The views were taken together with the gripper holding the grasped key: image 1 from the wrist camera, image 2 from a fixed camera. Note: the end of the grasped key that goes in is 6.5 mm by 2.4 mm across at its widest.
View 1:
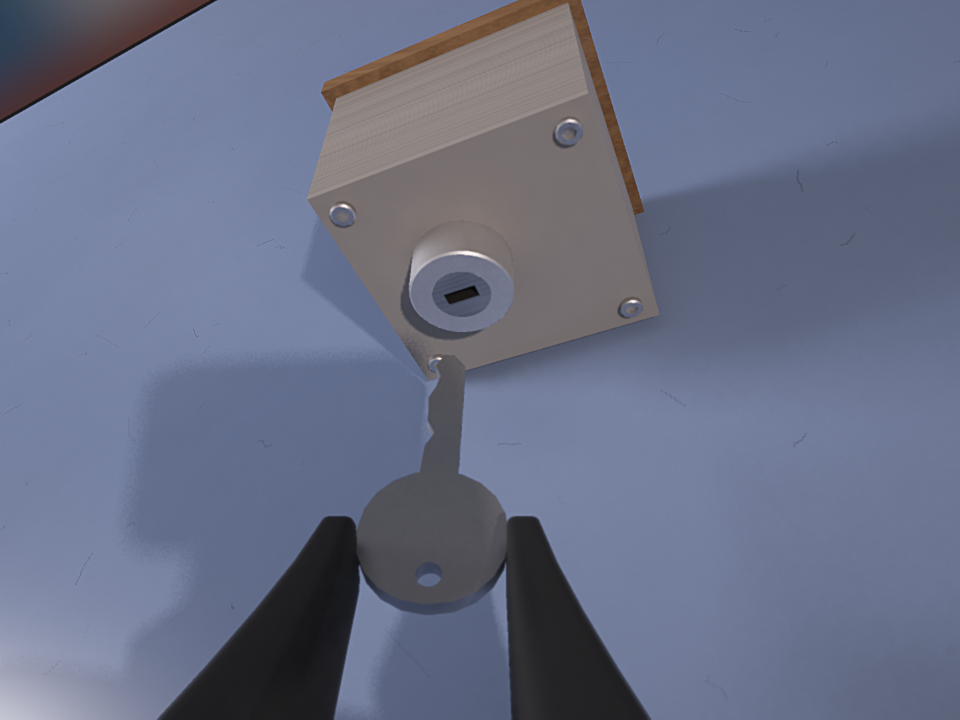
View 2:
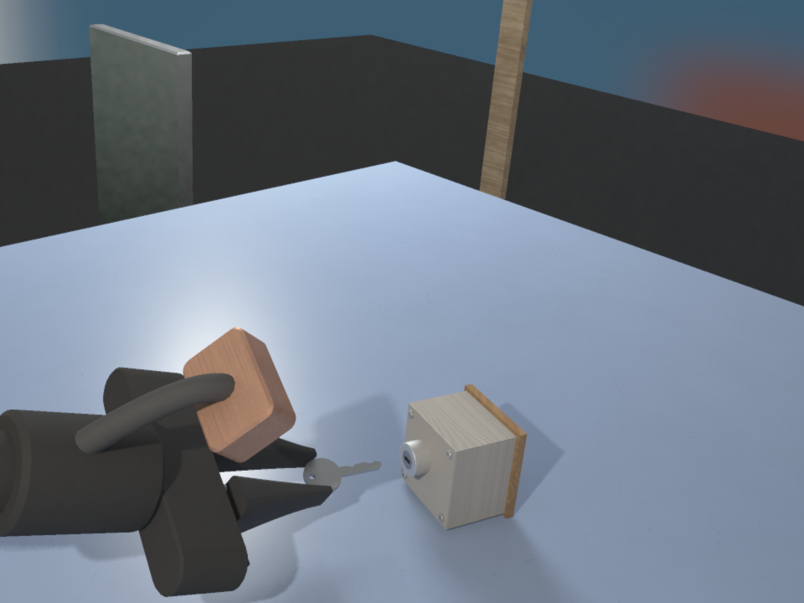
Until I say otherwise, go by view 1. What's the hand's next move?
Swing the grasped key's back end 2 deg right, pivoting on its tip. Twist it 22 deg counterclockwise, as seen from its back end. Move the grasped key 2.0 mm right and 1.0 mm to the near side. Then push it straight in.
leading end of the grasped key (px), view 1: x=449, y=359
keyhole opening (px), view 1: x=461, y=294
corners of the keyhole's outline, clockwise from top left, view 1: x=443, y=294, x=474, y=284, x=480, y=295, x=449, y=304
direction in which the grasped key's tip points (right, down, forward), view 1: [0.04, -0.71, 0.71]
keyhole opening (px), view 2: x=407, y=459
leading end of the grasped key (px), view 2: x=380, y=464
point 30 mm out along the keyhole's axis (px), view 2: x=365, y=470
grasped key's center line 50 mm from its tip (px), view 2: x=307, y=478
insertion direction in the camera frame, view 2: [0.88, -0.13, 0.46]
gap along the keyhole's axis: 18.2 mm
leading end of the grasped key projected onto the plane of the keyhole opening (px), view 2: x=405, y=458
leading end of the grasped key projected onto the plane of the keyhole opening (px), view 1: x=452, y=298
